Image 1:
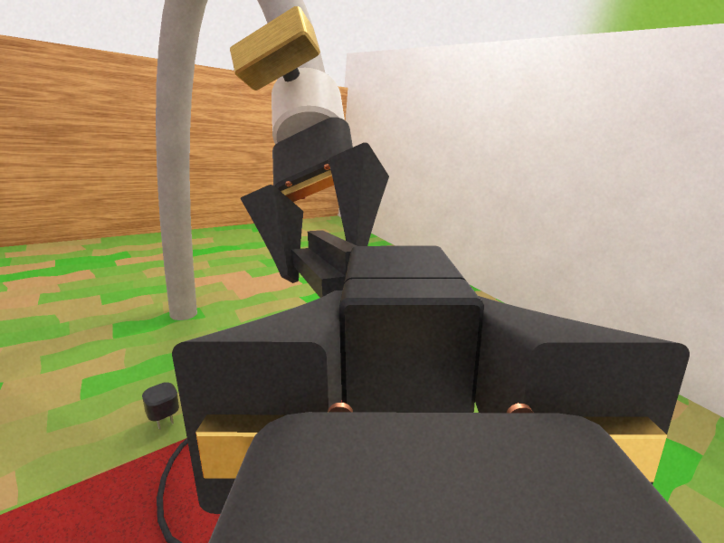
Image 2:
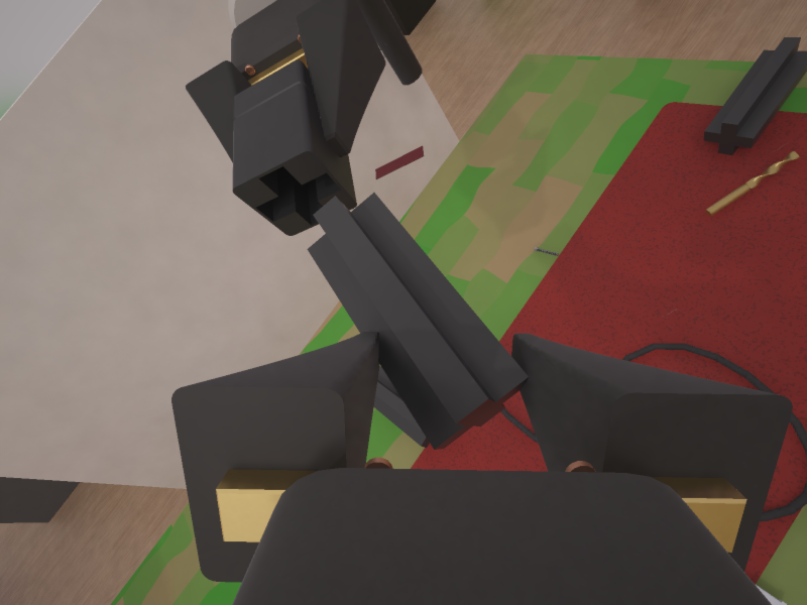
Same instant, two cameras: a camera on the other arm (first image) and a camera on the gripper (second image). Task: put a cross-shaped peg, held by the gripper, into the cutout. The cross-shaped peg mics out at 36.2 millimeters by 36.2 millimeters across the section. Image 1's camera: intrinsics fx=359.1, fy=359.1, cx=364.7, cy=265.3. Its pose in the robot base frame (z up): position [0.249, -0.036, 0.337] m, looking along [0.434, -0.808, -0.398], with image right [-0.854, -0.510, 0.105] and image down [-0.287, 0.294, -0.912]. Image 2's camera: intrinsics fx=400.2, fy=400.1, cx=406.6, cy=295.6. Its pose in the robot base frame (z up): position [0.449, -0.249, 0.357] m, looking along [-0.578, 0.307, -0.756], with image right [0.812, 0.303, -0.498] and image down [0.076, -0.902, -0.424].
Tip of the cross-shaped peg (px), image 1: (356, 285)
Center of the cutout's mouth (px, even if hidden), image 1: (395, 289)
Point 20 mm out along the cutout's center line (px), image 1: (393, 275)
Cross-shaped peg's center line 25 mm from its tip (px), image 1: (342, 275)
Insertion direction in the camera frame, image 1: [-0.01, 0.29, -0.96]
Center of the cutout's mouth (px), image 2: (298, 198)
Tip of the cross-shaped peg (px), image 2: (347, 227)
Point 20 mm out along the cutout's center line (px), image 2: (301, 234)
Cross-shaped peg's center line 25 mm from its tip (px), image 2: (376, 267)
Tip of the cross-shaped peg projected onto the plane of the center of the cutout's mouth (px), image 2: (341, 190)
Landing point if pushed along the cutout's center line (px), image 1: (355, 301)
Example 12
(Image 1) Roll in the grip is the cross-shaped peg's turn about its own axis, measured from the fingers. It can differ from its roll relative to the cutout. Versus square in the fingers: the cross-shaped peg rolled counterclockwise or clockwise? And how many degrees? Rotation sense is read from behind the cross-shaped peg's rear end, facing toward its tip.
24 deg counterclockwise
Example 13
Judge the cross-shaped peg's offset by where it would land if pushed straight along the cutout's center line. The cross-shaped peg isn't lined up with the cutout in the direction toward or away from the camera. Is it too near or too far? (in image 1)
Too far
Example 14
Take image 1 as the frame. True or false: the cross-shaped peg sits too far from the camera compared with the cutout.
True
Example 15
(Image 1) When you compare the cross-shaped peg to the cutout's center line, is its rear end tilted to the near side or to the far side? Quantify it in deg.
4 deg to the far side
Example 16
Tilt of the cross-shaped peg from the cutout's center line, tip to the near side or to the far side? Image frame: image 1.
Near side
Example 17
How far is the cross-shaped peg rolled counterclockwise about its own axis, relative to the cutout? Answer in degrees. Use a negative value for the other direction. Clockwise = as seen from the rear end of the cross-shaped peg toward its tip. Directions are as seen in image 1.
0
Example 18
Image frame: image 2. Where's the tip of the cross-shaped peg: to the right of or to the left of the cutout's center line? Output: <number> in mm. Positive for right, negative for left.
+19
